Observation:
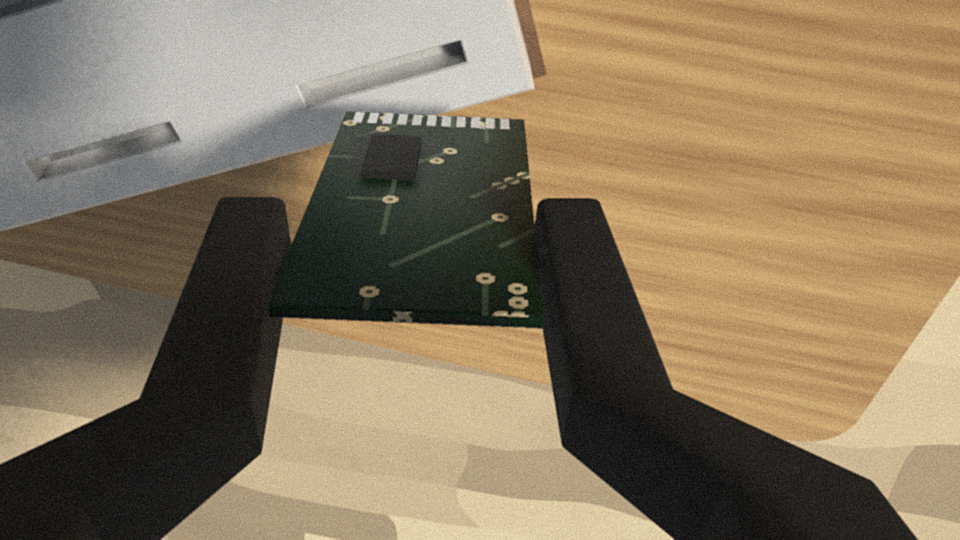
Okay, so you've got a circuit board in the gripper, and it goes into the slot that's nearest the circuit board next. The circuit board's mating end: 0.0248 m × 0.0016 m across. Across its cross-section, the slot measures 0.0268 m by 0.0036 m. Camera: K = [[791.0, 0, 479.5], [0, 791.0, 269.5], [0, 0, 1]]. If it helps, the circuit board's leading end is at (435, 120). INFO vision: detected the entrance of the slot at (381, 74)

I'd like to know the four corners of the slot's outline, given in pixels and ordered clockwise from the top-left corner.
(297, 86), (460, 41), (466, 62), (306, 106)
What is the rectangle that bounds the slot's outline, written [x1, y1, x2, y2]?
[297, 41, 466, 106]
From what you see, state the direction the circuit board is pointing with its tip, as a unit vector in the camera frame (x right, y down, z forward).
[0.01, -0.54, 0.84]
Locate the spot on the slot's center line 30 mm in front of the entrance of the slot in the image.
(366, 181)
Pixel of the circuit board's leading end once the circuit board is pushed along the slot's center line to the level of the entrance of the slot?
(436, 65)
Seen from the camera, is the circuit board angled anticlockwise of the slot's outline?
No
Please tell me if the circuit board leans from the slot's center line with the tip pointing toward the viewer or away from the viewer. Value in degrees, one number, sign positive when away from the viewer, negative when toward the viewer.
7
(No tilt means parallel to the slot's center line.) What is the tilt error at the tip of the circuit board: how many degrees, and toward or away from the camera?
7° away from the camera
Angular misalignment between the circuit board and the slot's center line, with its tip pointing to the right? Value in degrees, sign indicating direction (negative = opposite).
3
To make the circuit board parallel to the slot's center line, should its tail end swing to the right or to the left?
Right
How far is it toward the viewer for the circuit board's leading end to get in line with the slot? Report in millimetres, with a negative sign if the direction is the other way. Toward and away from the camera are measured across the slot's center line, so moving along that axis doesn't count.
-2.5
